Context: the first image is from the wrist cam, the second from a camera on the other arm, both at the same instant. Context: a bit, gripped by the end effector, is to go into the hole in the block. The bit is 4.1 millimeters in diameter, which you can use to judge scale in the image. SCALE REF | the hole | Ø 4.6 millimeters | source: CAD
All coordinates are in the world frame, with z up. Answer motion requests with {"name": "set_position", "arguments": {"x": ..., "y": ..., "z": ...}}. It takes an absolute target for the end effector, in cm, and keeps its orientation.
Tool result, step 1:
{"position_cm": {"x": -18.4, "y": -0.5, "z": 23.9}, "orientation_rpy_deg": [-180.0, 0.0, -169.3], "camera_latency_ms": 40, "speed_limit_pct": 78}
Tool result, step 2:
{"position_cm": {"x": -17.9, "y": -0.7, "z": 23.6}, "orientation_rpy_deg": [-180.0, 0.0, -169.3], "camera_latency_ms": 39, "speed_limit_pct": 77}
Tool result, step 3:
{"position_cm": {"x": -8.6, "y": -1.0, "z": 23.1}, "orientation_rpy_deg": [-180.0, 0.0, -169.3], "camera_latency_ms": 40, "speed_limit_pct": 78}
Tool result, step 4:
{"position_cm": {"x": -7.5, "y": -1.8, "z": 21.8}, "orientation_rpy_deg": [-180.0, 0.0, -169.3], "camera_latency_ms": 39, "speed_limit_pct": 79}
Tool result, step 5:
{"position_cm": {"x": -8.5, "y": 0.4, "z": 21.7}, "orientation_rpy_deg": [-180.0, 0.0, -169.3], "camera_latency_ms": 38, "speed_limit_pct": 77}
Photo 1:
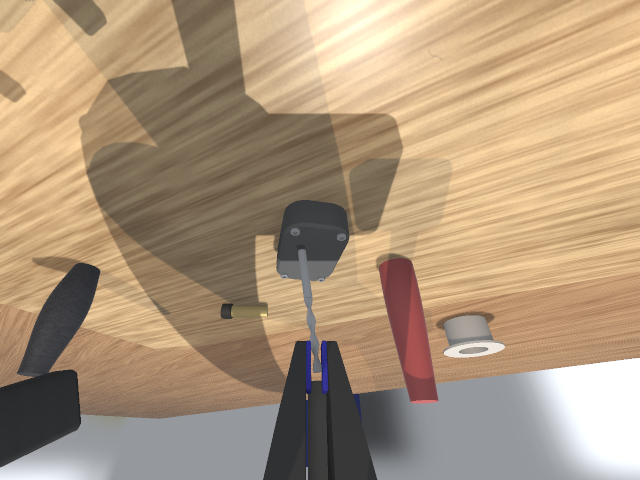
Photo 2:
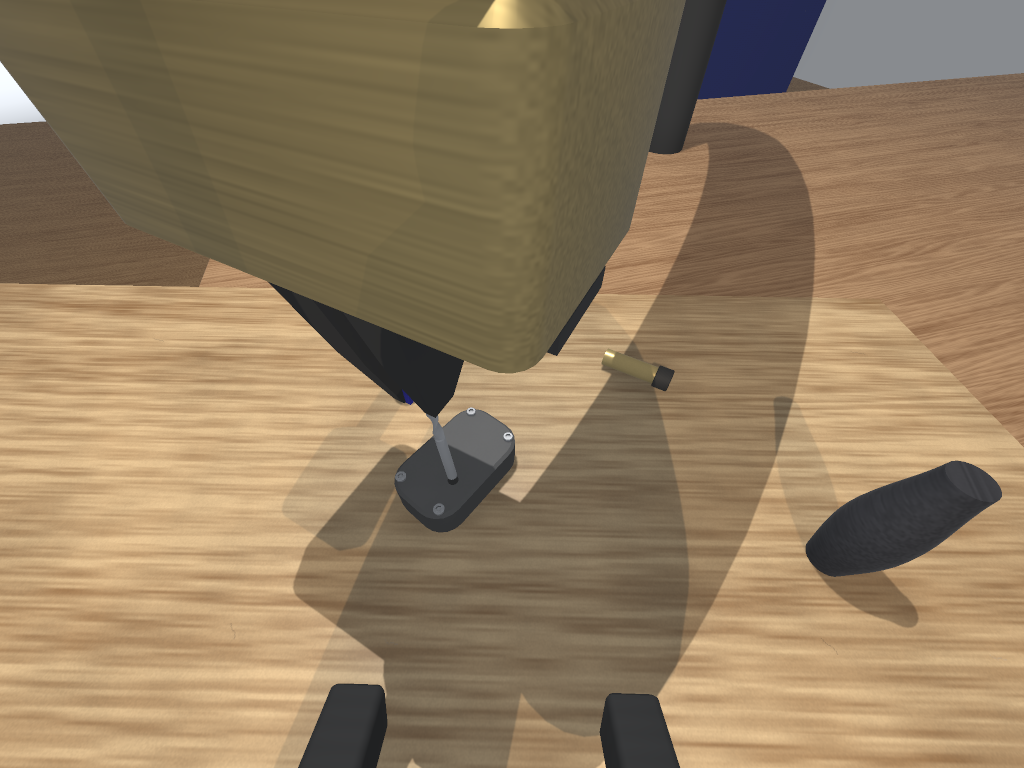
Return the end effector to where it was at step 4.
{"name": "set_position", "arguments": {"x": -7.5, "y": -1.8, "z": 21.8}}

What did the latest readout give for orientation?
[-180.0, 0.0, -169.3]

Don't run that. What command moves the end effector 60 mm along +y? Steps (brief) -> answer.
Now at {"x": -8.5, "y": 0.4, "z": 21.7}
Move by {"x": 0.0, "y": 6.0, "z": 0.0}
x: -8.5 + 0.0 = -8.5
y: 0.4 + 6.0 = 6.4
z: 21.7 + 0.0 = 21.7
Answer: {"name": "set_position", "arguments": {"x": -8.5, "y": 6.4, "z": 21.7}}

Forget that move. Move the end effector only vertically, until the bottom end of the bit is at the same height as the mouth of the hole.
{"name": "set_position", "arguments": {"x": -8.5, "y": 0.4, "z": 21.5}}
